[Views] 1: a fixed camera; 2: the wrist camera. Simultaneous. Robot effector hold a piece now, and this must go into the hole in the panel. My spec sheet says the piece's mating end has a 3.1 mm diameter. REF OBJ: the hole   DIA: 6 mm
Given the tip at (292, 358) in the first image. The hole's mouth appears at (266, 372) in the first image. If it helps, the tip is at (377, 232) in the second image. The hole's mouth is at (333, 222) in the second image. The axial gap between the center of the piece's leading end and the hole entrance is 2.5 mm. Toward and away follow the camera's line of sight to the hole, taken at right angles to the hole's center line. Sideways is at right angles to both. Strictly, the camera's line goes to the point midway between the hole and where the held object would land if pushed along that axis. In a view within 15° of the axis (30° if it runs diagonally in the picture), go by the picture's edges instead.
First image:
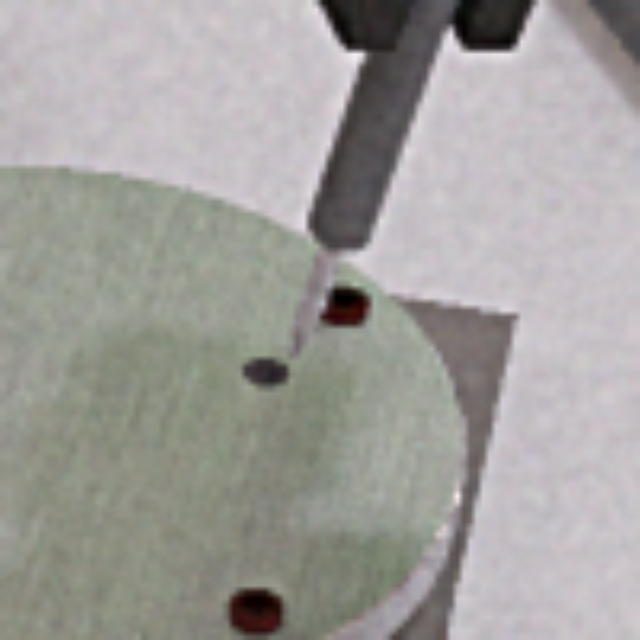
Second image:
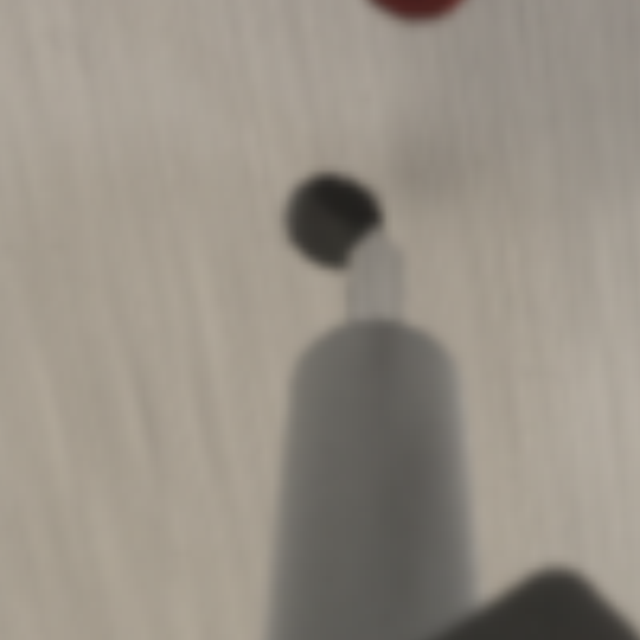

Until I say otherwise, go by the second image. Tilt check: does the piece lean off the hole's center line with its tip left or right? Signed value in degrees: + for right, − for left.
-10
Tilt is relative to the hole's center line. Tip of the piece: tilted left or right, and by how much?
Left by 10°
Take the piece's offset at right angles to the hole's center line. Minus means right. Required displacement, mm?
2 mm
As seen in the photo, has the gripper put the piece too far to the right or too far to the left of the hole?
It has put it too far to the right.
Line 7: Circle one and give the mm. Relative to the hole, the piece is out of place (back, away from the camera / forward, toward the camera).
Forward, toward the camera, 2 mm
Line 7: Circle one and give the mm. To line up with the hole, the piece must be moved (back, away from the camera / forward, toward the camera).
Back, away from the camera, 2 mm
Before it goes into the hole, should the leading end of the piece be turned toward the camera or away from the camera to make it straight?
toward
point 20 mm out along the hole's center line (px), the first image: (278, 236)
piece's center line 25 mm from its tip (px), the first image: (349, 199)
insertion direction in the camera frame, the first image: [-0.05, 0.67, 0.74]
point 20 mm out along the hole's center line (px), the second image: (240, 377)
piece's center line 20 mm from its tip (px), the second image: (375, 395)
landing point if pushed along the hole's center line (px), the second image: (386, 215)
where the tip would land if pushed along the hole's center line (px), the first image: (291, 375)
